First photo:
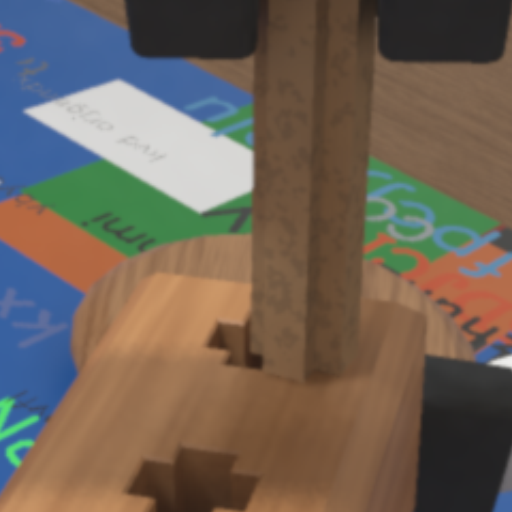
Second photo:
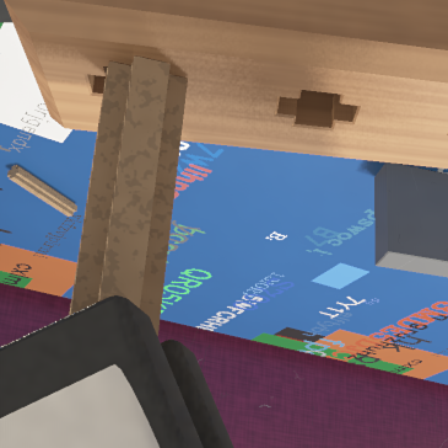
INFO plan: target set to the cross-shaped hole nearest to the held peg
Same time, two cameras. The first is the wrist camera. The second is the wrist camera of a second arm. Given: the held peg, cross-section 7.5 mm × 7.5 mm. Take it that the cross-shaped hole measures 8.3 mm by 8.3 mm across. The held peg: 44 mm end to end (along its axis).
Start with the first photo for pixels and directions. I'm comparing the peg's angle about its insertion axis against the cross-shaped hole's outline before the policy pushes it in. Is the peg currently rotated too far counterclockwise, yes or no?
No.
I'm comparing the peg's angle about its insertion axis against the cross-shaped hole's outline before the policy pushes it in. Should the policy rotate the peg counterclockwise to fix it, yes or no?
Yes.
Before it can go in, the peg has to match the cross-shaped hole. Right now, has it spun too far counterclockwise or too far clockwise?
clockwise
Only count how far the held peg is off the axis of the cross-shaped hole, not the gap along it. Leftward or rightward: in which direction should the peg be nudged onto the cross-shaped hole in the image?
Leftward
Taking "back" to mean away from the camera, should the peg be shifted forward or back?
back
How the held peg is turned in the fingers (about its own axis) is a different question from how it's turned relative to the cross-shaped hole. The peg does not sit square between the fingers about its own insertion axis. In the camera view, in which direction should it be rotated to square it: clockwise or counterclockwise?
Counterclockwise
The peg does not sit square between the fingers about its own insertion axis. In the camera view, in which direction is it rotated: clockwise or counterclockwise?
Clockwise
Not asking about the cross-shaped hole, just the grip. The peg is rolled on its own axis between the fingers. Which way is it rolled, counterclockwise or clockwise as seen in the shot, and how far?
Clockwise, 24°
